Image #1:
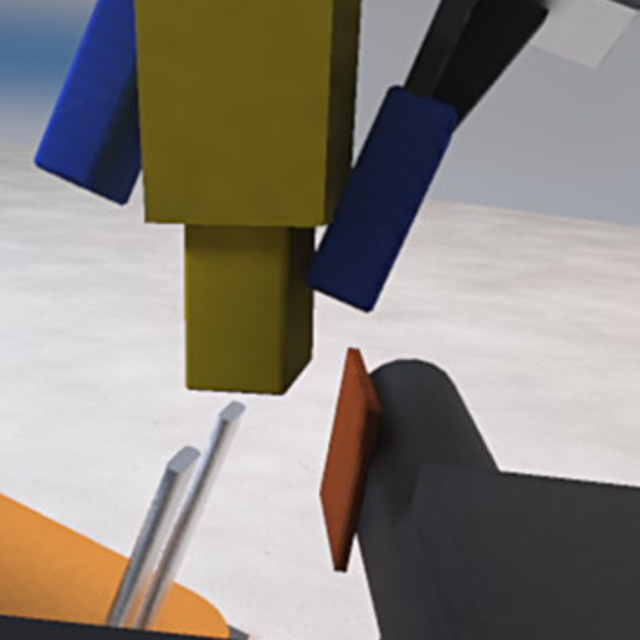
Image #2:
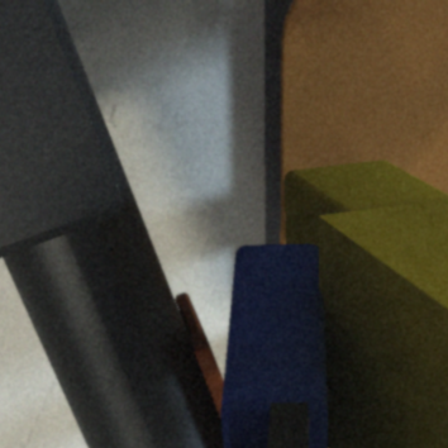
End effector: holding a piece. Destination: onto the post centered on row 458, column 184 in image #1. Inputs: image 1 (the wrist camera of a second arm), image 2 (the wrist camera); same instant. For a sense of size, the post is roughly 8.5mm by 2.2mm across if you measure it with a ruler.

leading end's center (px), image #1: (252, 374)
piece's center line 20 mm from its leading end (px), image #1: (254, 172)
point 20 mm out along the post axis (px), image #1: (246, 303)
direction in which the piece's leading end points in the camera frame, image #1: [0.01, 0.96, 0.27]
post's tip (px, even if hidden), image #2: (376, 294)
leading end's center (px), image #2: (336, 252)
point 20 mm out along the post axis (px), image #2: (390, 371)
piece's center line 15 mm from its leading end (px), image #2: (412, 311)
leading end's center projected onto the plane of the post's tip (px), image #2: (332, 203)
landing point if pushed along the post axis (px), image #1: (197, 507)
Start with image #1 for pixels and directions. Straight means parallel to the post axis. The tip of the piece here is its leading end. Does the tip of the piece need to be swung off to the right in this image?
No.
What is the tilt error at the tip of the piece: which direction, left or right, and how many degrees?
Right, 21.4°
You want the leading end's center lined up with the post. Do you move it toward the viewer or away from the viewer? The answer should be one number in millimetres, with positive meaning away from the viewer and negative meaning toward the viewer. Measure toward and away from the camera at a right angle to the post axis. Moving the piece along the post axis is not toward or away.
11
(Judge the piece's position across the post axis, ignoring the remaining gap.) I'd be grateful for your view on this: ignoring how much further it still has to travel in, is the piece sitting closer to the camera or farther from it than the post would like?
closer
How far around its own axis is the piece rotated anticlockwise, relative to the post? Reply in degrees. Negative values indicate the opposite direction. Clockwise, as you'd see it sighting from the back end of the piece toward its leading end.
1.8
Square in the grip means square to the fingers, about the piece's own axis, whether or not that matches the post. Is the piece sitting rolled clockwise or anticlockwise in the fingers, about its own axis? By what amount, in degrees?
0.3° clockwise
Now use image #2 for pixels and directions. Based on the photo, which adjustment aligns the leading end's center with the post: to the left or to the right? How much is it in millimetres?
3 mm right
